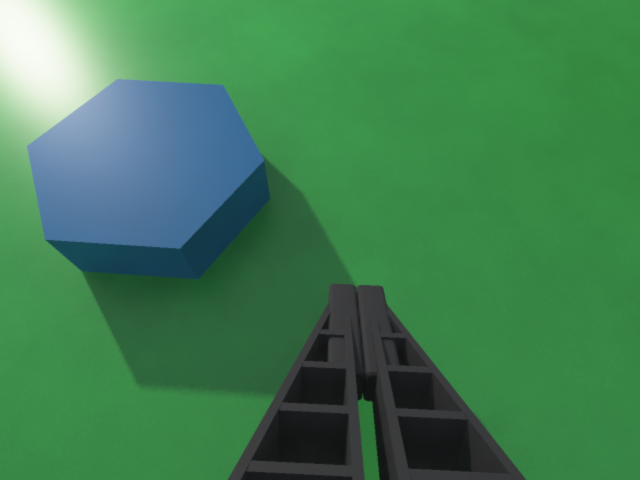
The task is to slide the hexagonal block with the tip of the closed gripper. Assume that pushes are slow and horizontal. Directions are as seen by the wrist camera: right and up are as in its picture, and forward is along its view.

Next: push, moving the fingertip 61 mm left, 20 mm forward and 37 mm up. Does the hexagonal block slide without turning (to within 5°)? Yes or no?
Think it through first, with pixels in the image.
The push goes from (355, 295) to (177, 181).
In the image, it goes mostly left.
The center of mass is at (155, 173). Projected to the push's height, it's at (151, 165).
The push's line passes through the center of mass.
Pushing left, through the center of mass, slides it with almost no turn.
Answer: Yes

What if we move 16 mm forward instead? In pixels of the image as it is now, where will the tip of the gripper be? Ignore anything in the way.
(351, 289)

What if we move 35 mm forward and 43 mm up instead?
(347, 172)

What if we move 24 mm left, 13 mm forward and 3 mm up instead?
(280, 280)

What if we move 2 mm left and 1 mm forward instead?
(348, 295)

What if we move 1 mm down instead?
(355, 298)
